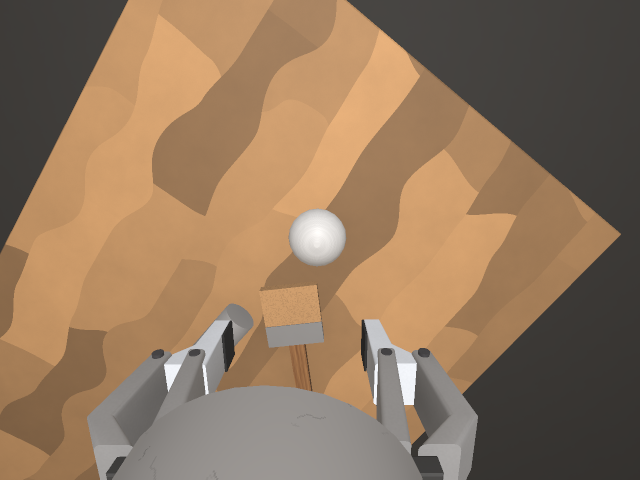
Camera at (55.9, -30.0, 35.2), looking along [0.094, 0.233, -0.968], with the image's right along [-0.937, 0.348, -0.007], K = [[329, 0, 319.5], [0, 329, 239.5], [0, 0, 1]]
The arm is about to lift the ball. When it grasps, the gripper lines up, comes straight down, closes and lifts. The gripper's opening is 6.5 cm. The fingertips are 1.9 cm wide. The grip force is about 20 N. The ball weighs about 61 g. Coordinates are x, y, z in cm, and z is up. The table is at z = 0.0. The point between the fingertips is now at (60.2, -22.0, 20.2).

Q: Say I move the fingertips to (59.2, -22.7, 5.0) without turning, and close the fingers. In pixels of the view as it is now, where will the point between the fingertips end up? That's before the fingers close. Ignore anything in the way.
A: (316, 240)

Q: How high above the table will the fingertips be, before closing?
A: 5.0 cm

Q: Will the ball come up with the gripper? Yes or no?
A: No

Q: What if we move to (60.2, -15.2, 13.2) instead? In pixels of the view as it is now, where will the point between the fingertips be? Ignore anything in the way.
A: (336, 362)

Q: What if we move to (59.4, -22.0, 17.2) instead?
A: (312, 306)

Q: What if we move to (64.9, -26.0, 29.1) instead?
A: (17, 461)

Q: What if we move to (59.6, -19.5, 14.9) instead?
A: (324, 323)

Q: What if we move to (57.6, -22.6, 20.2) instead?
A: (341, 311)

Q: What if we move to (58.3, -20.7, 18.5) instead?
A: (338, 329)

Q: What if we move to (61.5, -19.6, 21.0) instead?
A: (289, 393)

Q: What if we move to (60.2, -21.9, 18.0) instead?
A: (300, 318)
